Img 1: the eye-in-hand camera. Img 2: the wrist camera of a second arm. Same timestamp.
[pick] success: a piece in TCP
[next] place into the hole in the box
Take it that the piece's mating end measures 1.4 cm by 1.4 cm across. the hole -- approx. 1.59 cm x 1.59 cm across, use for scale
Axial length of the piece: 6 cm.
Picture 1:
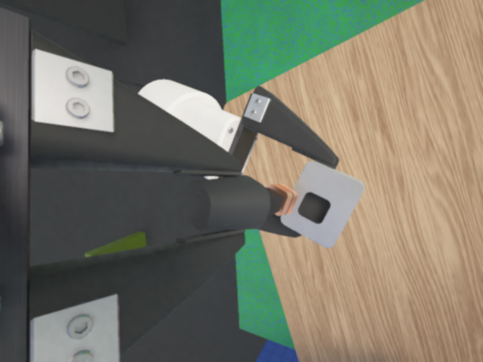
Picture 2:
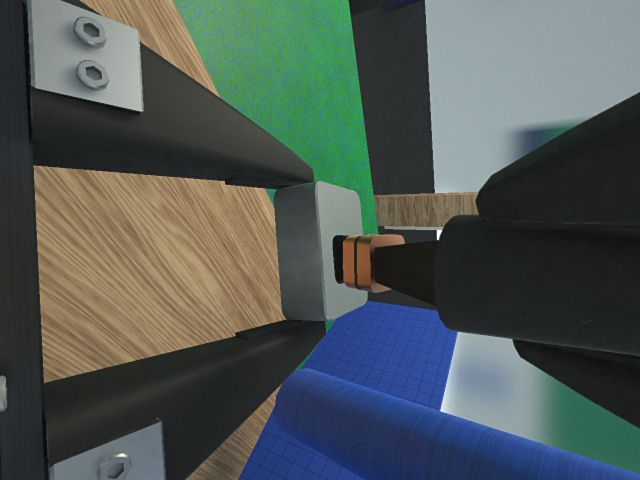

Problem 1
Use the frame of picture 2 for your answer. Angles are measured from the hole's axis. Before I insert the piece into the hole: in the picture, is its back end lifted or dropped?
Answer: Dropped

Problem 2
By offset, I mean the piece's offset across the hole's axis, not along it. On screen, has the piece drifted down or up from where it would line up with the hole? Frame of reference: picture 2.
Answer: Down

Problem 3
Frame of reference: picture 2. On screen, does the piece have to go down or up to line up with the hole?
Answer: Up

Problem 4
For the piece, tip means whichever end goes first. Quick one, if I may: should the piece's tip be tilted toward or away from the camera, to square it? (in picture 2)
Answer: Toward

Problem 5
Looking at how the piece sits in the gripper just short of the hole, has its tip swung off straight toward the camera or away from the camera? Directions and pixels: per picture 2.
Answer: Its tip has swung 20.5° away from the camera.

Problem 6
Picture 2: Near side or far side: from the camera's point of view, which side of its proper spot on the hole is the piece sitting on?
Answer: Near side

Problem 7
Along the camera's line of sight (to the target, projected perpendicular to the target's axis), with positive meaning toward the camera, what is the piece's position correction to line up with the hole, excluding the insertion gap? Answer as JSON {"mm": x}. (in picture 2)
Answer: {"mm": -15}

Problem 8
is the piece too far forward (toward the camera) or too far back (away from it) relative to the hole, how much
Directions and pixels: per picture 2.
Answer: too far forward, 15 mm

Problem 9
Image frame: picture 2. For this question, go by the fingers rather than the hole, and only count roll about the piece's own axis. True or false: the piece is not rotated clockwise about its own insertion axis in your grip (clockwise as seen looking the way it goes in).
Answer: False

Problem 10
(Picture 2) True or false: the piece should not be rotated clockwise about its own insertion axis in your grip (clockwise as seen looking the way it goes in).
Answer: True

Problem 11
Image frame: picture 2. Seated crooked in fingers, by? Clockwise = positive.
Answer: +31.1°
